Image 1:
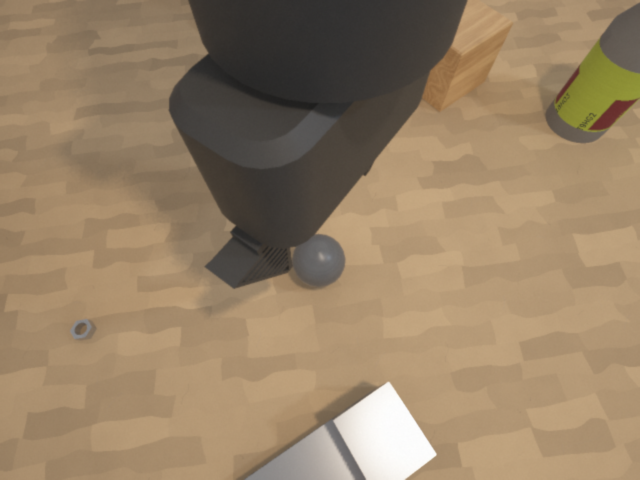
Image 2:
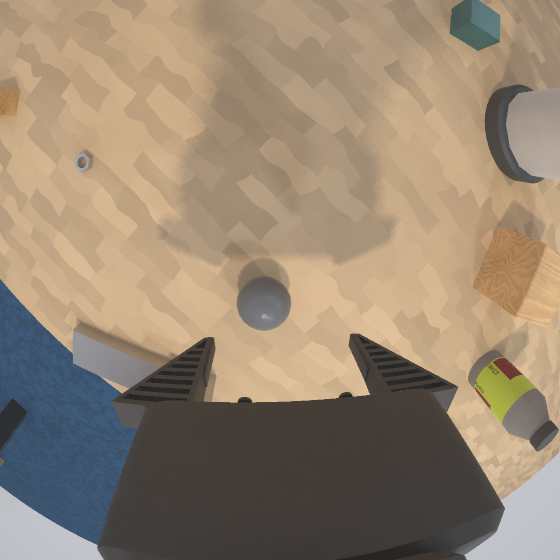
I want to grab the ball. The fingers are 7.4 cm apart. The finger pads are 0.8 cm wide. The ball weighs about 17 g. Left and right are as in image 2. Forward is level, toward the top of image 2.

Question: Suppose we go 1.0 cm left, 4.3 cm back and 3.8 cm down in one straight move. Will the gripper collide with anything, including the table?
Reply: No
